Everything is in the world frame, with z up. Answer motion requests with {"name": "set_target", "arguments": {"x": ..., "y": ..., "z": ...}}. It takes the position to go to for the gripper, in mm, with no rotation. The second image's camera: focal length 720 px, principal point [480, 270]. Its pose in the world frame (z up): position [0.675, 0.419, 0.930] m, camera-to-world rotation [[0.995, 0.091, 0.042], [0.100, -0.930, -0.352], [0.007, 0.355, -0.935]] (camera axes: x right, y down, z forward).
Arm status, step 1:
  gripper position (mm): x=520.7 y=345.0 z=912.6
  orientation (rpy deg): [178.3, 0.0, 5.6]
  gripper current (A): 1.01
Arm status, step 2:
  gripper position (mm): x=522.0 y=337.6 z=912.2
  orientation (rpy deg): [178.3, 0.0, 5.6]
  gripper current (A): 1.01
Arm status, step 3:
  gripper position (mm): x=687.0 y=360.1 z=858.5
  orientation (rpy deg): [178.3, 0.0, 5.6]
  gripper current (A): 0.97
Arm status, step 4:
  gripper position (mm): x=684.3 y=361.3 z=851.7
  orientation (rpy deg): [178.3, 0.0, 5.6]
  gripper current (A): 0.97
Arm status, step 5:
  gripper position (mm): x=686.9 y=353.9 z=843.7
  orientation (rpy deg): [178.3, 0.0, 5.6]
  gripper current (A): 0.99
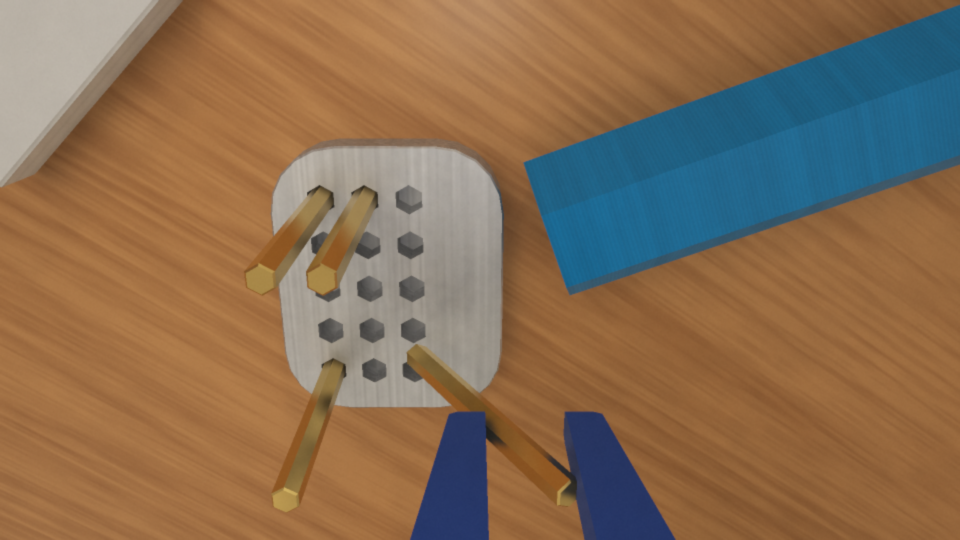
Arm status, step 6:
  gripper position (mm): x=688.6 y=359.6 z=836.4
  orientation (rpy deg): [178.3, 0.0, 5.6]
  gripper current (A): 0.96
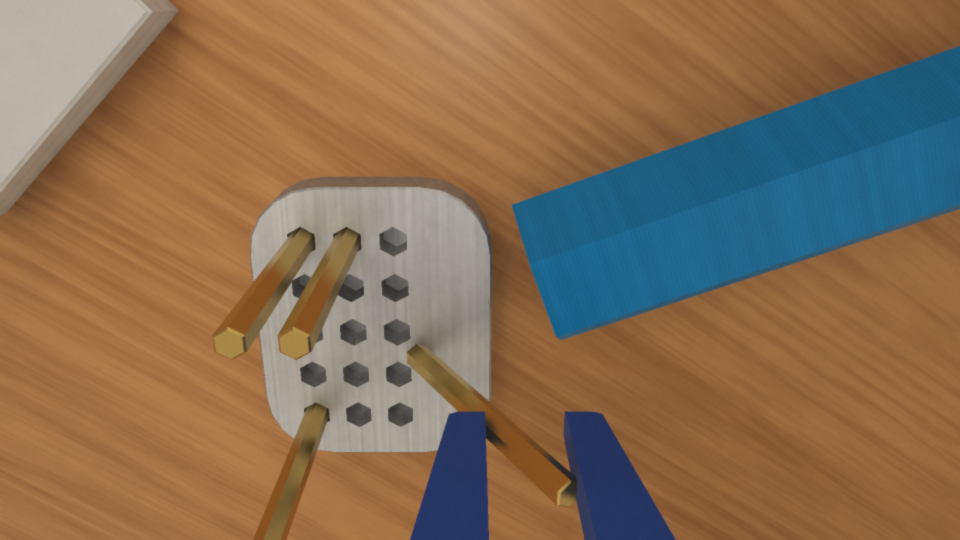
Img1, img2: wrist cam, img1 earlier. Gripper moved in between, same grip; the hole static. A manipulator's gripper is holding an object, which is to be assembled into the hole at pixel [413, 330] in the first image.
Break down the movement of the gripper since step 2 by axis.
x=166.6 y=22.0 z=-75.8

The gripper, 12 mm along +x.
{"name": "set_target", "arguments": {"x": 700.6, "y": 359.6, "z": 836.4}}
